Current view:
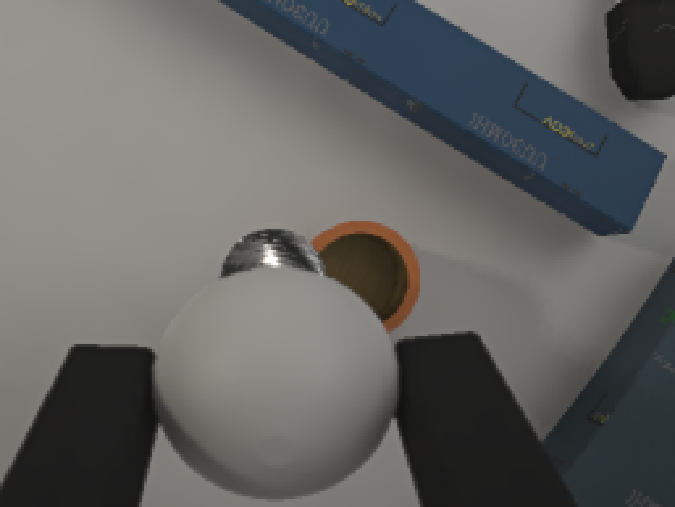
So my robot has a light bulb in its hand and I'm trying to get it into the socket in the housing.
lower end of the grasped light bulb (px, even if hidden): (272, 273)
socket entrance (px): (359, 281)
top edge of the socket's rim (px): (358, 232)
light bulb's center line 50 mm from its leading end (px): (277, 450)
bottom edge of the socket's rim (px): (360, 329)
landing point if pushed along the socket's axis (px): (273, 271)
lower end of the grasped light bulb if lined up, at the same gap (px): (366, 283)

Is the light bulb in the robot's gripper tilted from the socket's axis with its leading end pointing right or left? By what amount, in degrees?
left, 1°

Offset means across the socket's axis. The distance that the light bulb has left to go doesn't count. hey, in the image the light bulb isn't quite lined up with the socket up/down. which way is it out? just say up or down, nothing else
up

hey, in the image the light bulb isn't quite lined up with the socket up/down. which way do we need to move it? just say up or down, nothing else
down

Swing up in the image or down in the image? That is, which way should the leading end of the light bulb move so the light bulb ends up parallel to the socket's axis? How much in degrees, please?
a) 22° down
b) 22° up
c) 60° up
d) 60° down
a

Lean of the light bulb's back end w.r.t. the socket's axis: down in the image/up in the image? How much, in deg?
down, 22°
